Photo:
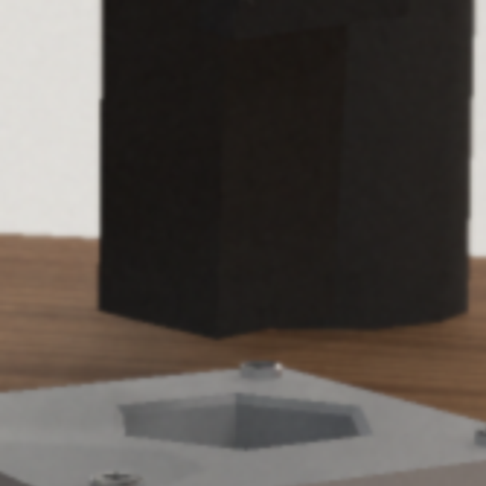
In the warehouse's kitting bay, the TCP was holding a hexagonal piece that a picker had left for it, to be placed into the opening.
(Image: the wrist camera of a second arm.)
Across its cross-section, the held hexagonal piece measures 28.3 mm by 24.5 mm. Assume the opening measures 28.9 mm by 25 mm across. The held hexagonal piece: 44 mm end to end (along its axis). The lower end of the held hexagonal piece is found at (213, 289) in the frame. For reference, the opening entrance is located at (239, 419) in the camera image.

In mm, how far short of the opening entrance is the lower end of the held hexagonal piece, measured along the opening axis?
13.6 mm
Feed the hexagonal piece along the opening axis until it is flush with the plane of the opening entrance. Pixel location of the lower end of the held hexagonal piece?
(213, 413)
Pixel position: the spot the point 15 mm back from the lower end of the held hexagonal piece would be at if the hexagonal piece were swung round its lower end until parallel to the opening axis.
(214, 149)
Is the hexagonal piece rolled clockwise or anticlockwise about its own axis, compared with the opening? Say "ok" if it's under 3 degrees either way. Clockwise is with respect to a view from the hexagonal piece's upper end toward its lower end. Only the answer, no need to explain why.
ok
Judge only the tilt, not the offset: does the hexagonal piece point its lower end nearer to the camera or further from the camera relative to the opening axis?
further
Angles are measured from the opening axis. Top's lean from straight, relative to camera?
14° toward the camera.
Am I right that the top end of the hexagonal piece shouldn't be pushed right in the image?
Yes
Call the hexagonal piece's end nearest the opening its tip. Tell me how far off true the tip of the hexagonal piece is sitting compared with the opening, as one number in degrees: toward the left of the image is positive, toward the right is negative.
2°
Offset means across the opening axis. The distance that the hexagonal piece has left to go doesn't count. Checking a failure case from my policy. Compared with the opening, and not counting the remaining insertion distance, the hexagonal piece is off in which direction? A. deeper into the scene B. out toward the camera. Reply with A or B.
A
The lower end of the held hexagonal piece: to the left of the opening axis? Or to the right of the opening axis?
left
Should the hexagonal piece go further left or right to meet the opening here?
right
